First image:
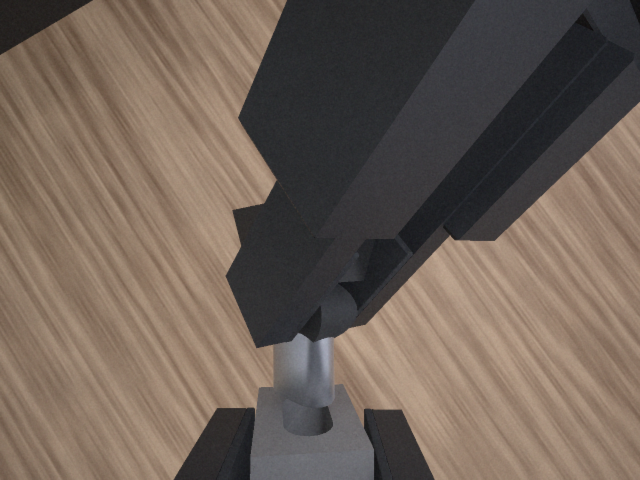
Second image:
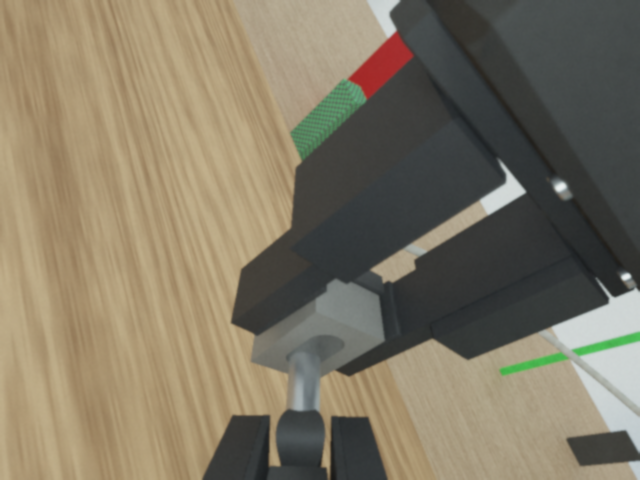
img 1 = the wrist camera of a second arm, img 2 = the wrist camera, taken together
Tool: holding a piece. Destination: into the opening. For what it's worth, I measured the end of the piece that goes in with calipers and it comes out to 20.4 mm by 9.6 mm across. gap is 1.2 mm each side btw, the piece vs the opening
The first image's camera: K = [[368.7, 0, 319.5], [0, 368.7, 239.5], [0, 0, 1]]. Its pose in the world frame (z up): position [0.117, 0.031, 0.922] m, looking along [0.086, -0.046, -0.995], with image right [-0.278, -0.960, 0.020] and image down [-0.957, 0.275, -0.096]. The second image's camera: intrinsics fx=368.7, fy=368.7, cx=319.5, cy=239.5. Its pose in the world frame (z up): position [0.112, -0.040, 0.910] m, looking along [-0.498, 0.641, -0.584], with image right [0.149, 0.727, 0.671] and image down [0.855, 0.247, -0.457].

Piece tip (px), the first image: (302, 395)
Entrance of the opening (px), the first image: (306, 413)
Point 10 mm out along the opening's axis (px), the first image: (306, 373)
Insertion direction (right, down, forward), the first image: [-0.01, 1.00, -0.01]
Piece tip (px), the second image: (305, 365)
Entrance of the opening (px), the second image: (314, 351)
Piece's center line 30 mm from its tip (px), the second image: (299, 475)
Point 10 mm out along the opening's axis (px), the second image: (313, 383)
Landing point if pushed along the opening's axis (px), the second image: (305, 359)
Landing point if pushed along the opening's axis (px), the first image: (302, 403)
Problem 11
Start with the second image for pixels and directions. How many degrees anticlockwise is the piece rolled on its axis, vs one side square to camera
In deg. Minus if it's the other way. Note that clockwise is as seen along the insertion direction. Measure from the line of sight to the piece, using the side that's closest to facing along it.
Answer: 1
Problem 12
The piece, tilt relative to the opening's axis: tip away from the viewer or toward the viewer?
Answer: Toward
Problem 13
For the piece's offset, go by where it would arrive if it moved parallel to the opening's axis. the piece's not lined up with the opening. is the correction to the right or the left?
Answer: to the right
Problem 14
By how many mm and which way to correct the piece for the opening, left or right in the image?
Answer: 2.8 mm right
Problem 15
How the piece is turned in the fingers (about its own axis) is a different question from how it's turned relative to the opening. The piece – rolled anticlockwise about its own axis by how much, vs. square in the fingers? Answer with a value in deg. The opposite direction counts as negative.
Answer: 0
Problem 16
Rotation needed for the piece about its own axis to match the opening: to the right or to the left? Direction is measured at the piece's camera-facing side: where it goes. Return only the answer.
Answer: Right
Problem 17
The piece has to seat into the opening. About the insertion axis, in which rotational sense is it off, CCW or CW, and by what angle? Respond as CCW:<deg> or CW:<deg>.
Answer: CCW:35
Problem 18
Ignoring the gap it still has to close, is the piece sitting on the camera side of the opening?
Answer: No
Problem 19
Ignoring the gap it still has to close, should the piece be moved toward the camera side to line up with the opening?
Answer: Yes
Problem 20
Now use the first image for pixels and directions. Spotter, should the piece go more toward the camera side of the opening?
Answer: Yes
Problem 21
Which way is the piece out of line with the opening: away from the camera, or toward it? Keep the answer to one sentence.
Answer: It is out of line away from the camera.
